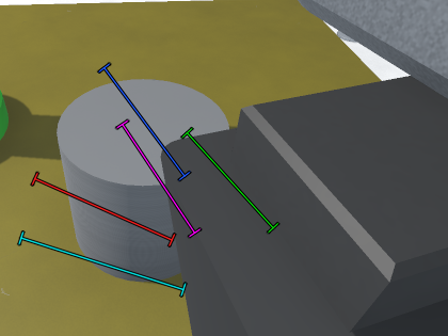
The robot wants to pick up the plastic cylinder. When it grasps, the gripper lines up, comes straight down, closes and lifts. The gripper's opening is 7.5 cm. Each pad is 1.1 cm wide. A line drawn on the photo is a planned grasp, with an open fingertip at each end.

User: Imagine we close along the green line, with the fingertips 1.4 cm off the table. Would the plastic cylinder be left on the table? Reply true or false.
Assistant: true
